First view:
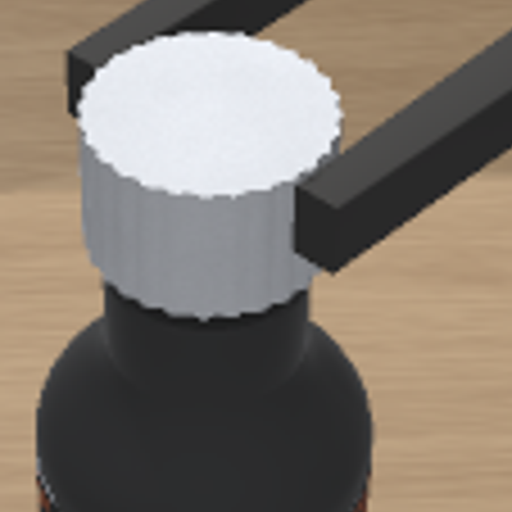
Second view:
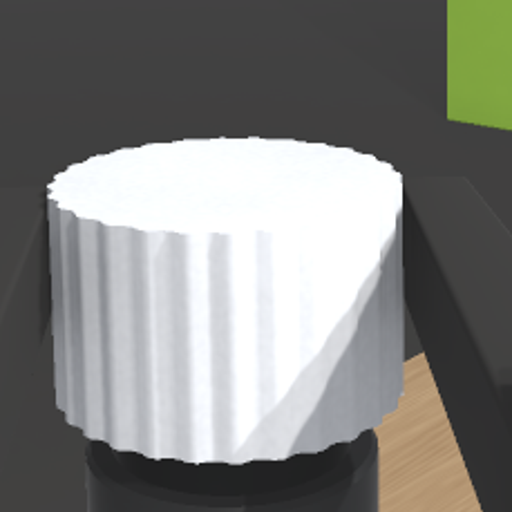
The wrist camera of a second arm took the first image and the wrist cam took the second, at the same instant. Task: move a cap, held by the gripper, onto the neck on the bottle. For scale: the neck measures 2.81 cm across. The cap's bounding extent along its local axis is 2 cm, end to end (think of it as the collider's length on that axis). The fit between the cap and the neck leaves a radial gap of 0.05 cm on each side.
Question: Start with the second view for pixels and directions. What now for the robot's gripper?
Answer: It's lined up and straight, so guide it straight on.
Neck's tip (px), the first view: (207,258)
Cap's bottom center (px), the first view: (208,228)
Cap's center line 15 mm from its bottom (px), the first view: (209,140)
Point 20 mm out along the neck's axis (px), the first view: (209,142)
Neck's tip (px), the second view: (231,437)
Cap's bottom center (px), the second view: (229,383)
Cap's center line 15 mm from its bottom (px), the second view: (225,231)
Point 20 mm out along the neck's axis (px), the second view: (226,236)
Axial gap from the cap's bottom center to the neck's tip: 5.4 mm
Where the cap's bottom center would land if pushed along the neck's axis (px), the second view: (230,436)
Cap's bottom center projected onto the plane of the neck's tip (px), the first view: (207,259)

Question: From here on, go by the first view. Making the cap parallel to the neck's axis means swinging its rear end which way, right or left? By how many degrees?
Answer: 0°
